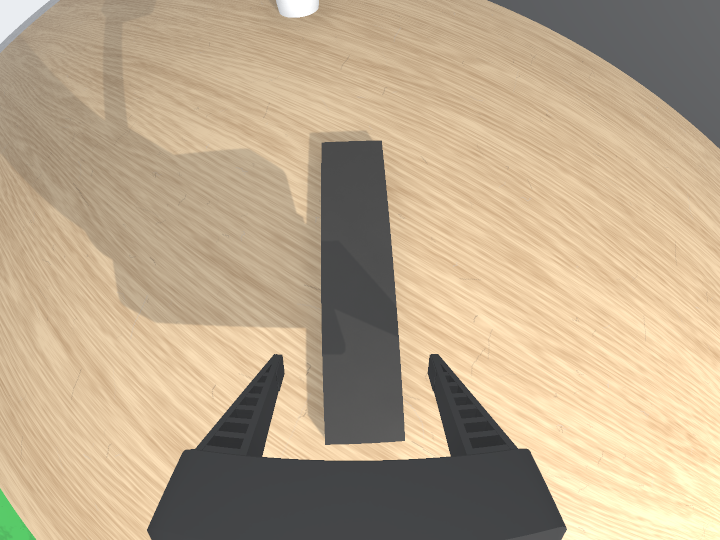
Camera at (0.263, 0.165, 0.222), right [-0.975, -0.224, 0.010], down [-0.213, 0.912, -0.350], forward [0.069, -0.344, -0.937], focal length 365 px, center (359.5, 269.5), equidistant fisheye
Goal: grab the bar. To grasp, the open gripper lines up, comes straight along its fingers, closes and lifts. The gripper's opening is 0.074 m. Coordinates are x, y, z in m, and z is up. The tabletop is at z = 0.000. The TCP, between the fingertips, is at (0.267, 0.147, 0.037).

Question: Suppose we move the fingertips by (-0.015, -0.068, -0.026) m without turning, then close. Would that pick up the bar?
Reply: No.

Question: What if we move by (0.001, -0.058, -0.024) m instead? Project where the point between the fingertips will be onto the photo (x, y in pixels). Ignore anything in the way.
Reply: (376, 275)

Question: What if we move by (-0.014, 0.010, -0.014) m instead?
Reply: (377, 391)

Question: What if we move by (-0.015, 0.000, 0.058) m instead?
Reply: (398, 358)

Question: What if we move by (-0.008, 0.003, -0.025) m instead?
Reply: (368, 376)

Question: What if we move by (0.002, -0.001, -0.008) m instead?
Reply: (353, 364)

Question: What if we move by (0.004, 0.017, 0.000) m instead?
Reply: (340, 395)
